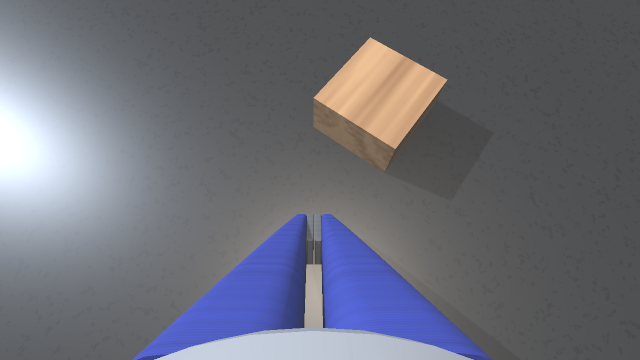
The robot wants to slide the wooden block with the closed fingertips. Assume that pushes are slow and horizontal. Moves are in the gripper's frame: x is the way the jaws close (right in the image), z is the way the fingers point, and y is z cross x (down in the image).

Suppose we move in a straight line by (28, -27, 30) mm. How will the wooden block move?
It slides, and turns counterclockwise by about 35° (seen from above).

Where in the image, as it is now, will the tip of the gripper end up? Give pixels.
(389, 122)

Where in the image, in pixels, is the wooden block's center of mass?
(377, 104)

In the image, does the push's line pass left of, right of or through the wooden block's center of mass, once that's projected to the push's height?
Right of it

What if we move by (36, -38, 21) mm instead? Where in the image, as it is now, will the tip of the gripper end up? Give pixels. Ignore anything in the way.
(421, 98)

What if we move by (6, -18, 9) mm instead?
(332, 165)

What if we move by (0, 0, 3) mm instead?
(314, 219)

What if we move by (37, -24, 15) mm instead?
(421, 142)
